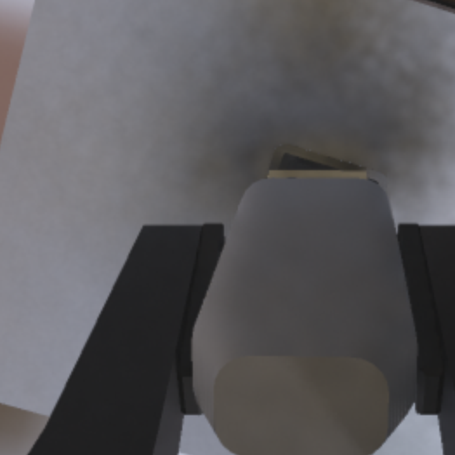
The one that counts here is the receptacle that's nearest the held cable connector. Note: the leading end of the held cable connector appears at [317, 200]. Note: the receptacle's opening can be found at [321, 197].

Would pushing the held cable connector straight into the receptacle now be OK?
No. Twist the held cable connector 18 degrees clockwise, as seen from its back end. Then slide it straight in.
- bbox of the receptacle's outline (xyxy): [264, 152, 379, 241]
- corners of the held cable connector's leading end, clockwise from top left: [269, 169], [366, 170], [365, 230], [270, 229]
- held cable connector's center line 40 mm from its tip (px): [305, 352]
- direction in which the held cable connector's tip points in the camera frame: [0.03, -0.23, 0.97]
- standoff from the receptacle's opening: 3 mm
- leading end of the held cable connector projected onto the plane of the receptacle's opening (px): [317, 193]
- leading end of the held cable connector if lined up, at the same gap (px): [321, 203]
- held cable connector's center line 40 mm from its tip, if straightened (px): [321, 355]
